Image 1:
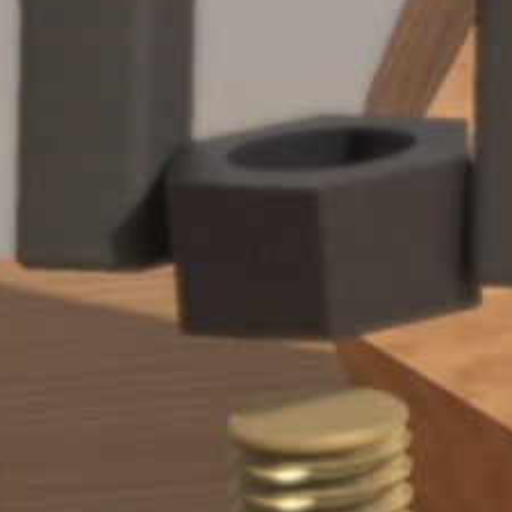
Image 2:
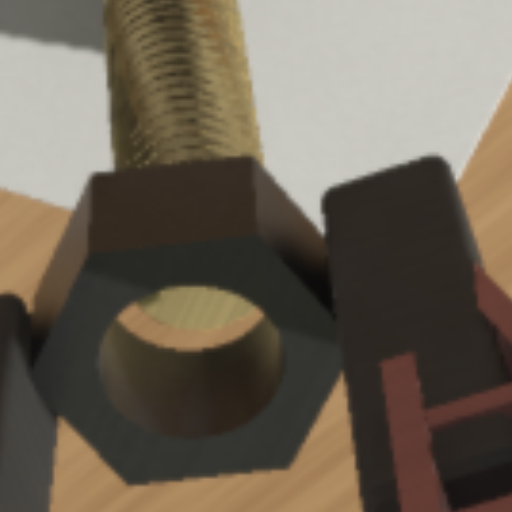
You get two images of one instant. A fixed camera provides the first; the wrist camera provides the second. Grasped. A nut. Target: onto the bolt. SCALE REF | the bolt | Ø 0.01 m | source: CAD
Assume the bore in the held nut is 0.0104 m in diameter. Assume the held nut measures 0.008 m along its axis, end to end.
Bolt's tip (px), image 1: (317, 411)
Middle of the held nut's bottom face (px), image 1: (333, 300)
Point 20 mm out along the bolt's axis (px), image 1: (303, 51)
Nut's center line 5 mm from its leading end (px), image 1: (326, 211)
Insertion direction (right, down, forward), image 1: [0.01, 0.99, 0.17]
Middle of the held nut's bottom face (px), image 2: (189, 277)
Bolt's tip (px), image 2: (200, 268)
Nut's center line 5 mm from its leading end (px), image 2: (190, 327)
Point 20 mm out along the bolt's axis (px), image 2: (224, 473)
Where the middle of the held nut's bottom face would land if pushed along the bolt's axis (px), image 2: (184, 227)
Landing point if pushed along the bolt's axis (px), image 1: (337, 394)
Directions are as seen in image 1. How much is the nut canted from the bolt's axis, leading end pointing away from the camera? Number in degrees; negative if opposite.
-1
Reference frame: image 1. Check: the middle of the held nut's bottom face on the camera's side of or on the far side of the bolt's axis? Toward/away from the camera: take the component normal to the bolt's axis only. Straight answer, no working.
Far side
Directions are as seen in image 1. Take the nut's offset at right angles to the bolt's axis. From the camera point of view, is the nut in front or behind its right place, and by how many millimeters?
Behind, 2.9 mm
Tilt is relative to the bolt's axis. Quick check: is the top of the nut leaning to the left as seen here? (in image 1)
Yes.
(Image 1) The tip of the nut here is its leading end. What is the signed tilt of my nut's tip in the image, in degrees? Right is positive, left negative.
2°
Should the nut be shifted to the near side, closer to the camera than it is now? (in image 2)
No
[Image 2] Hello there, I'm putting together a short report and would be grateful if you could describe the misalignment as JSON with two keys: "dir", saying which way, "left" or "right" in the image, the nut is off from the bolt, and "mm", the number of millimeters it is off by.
{"dir": "left", "mm": 0.7}
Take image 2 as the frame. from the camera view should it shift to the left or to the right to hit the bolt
to the right
